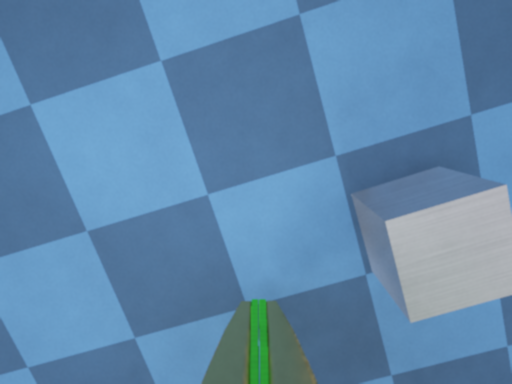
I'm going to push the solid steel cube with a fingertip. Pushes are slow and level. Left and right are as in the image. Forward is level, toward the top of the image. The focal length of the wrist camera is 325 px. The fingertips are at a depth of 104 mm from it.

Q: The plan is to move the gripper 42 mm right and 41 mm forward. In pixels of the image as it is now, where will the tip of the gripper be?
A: (403, 188)

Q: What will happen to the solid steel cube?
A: It slides, and turns clockwise by about 25° (seen from above).
